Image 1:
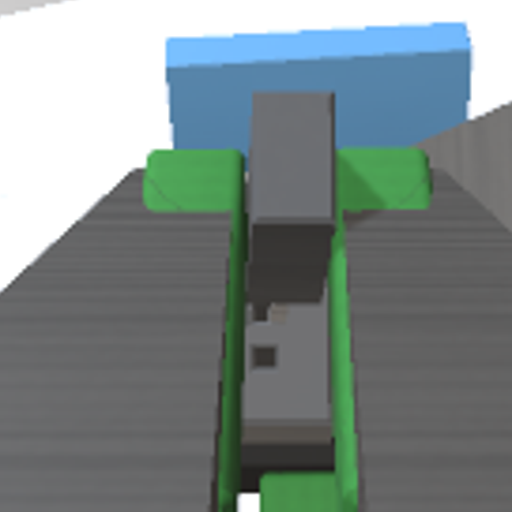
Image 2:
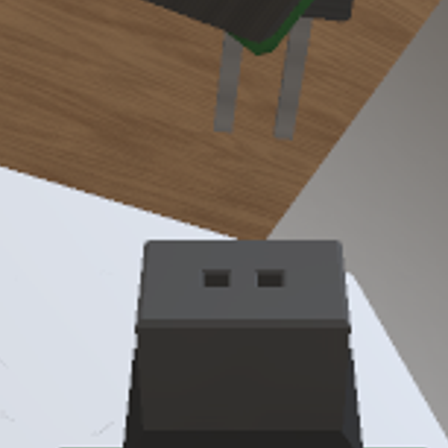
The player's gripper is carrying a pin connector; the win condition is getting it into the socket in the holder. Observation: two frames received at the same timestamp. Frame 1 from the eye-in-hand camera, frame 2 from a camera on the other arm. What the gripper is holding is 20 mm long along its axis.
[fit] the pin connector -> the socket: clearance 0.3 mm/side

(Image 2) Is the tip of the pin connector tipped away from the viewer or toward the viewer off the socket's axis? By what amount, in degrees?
away, 3°
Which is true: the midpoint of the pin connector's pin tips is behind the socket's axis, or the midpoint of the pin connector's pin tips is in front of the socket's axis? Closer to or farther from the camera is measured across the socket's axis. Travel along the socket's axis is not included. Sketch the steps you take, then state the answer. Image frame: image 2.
Image 2: tip at (253, 130), socket at (243, 278)
Image 1: tip at (278, 290), socket at (265, 334)
Let g be the gap along the axis, d the offset away from image 2's camera, and s the offset to the right in image 2
s ≈ 0.6 mm
In image 2 it looks 8.3 mm out along the axis: 0.84 g + 0.54 d = 8.3
In image 1 it looks 1.0 mm across the axis (right is positive): -1.0 d + 0.07 s = 1.0
Solving: g = 10.5 mm, d = -1.0 mm
Answer: in front
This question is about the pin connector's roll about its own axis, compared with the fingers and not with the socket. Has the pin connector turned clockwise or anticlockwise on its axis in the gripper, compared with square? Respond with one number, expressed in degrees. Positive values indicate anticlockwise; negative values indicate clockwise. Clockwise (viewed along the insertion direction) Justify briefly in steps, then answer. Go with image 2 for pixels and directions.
Across its tip, its midline runs from (214, 126) to (292, 135)
Square in the fingers, that would run from (214, 126) to (292, 135)
So it's rolled about 0°
Answer: 0
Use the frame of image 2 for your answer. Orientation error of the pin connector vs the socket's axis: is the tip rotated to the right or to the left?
left
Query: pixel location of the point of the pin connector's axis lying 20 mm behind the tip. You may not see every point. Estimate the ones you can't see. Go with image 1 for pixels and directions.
(294, 155)
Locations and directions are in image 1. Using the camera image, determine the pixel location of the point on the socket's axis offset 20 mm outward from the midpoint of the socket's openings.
(260, 261)
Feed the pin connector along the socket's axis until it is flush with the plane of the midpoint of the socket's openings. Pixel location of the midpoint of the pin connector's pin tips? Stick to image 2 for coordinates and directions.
(252, 286)
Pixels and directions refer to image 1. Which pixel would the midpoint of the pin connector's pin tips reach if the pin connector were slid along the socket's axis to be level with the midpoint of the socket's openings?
(279, 326)
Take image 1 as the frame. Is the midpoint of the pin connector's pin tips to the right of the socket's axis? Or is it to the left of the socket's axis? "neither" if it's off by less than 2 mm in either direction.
neither
